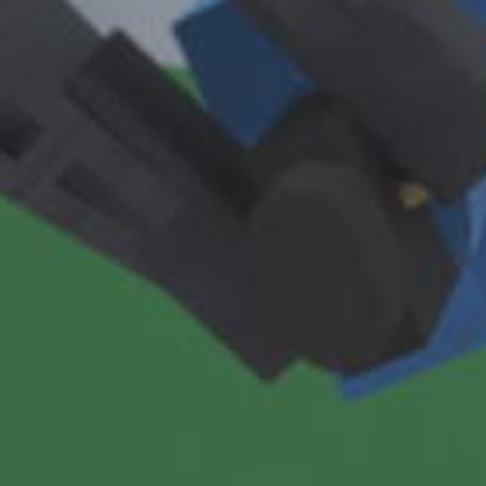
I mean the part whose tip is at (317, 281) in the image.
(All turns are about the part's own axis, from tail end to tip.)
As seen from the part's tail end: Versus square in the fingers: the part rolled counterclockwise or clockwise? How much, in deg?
Counterclockwise, 21°
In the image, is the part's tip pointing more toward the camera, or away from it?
Toward
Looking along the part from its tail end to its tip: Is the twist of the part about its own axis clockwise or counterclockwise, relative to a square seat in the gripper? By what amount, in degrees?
Counterclockwise, 21°
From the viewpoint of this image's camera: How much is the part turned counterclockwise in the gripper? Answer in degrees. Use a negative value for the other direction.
-21
